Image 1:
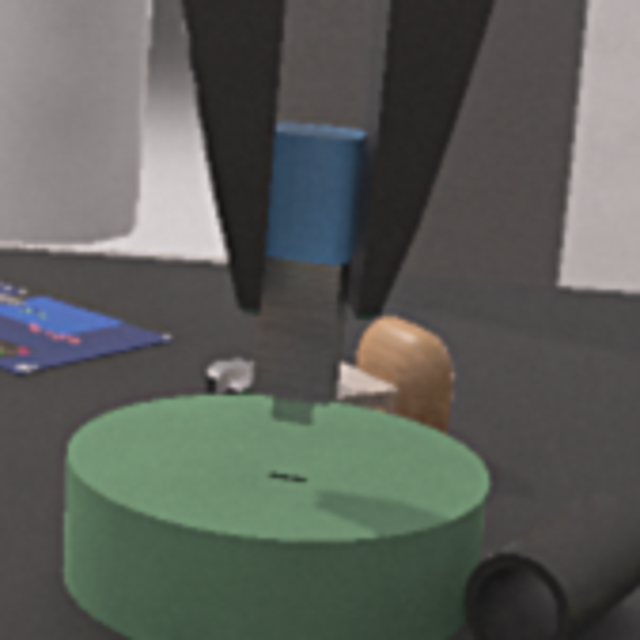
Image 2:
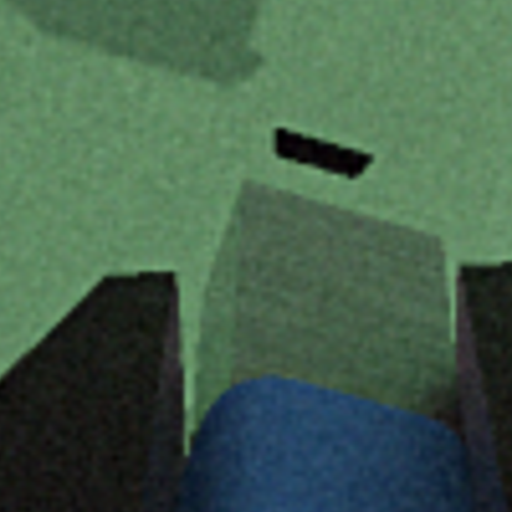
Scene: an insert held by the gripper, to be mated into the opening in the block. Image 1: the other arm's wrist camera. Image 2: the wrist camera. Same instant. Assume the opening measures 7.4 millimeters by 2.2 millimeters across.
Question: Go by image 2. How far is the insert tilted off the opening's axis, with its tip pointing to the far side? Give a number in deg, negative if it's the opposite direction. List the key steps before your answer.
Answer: If it were straight, the insert would be seen about 29° from end-on
It's seen about 28° from end-on
Its rear end leans 29 - 28 = 1° to the near side, so its tip points to the far side
Answer: 1

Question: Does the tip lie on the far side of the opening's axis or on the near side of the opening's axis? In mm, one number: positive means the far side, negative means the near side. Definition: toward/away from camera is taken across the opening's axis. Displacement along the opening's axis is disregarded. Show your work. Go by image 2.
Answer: Image 2: tip at (321, 226), opening at (320, 154)
Image 1: tip at (292, 421), opening at (287, 477)
Let g be the gap along the axis, d the offset away from image 2's camera, and s the offset to the right in image 2
s ≈ 0.0 mm
In image 2 it looks 4.7 mm out along the axis: 0.46 g + 0.89 d = 4.7
In image 1 it looks 9.5 mm out along the axis: 0.94 g + 0.34 d - 0.04 s = 9.5
Solving: g = 10.1 mm, d = 0.1 mm
Answer: 0.1

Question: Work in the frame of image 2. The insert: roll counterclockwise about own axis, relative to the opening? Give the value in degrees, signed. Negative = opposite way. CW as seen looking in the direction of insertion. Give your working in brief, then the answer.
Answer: Across its tip, its midline runs from (271, 211) to (372, 240)
Matched to the opening, that would run from (271, 211) to (372, 240)
So it's rolled about 0°
Answer: 0

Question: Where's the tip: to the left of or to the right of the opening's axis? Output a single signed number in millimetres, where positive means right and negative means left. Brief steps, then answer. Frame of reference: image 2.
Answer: Tip at (321, 226), opening at (320, 154)
Gap along the axis ≈ 10.1 mm
Pushed straight in, it lands at (320, 155)
Its miss has a component of 0.3 px left
Scale that way ≈ 14.36 px/mm
Offset = 0.3 / 14.36 = 0.0 mm
Answer: 0.0

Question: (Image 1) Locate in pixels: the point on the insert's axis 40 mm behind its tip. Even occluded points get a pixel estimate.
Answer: (312, 188)

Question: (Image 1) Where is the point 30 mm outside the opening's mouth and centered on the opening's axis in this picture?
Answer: (301, 307)

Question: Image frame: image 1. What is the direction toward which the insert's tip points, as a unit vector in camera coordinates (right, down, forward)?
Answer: [-0.08, 0.96, 0.26]

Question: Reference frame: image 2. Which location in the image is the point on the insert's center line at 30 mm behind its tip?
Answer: (324, 496)

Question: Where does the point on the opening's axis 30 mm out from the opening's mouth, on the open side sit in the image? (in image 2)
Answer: (326, 394)

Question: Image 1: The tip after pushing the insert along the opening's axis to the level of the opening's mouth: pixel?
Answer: (287, 477)
